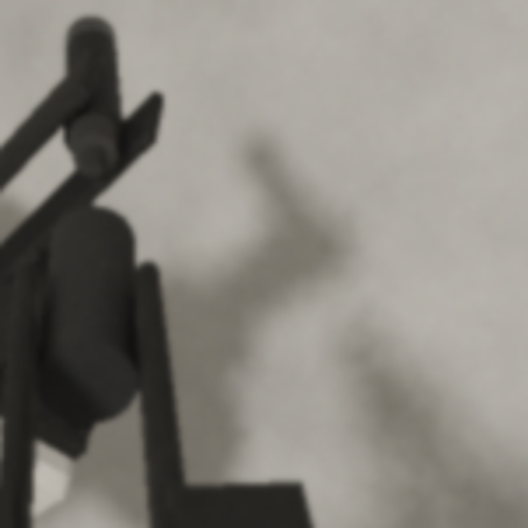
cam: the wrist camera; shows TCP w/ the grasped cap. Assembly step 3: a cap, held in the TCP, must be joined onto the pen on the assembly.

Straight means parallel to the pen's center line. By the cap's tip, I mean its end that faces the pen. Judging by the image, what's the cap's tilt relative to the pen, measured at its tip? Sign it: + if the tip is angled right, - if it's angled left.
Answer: 2.1°
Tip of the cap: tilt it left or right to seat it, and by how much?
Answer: Left by 2.1°
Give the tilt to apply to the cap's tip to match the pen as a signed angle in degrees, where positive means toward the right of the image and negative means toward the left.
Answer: -2.1°
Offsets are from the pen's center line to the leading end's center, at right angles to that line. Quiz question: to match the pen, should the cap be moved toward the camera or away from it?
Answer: Toward it
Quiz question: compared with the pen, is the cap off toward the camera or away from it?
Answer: Away from it
